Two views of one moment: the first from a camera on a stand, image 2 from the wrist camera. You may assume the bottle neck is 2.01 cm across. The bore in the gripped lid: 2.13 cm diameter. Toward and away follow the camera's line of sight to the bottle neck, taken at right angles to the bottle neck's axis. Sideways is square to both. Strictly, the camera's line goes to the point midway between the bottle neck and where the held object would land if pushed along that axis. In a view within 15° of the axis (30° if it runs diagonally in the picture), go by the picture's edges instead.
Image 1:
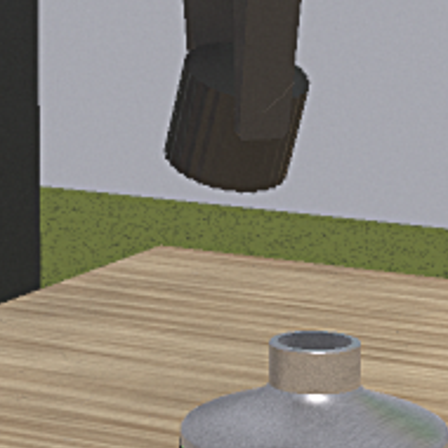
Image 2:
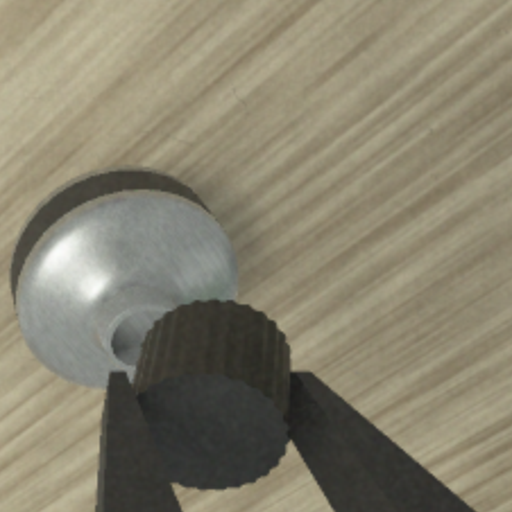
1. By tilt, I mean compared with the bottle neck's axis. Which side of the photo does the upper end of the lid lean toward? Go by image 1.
The right.
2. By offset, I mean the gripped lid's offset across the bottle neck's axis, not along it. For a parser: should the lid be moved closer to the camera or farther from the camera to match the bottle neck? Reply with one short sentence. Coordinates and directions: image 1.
It should be moved farther from the camera.
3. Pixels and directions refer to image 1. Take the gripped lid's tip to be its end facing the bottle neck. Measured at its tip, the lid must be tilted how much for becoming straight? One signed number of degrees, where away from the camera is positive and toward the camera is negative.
-17.3°
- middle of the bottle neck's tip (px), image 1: [314, 340]
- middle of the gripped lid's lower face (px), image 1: [225, 161]
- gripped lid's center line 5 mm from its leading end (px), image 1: [230, 142]
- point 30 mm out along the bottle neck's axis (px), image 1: [316, 209]
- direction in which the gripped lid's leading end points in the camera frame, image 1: [-0.12, 0.86, 0.50]
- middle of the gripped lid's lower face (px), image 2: [213, 358]
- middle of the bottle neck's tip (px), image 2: [144, 339]
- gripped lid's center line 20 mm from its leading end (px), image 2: [204, 425]
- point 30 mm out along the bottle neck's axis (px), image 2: [176, 409]
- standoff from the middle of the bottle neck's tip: 42 mm
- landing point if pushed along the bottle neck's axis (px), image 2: [159, 263]
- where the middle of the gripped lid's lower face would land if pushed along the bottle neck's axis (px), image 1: [224, 346]
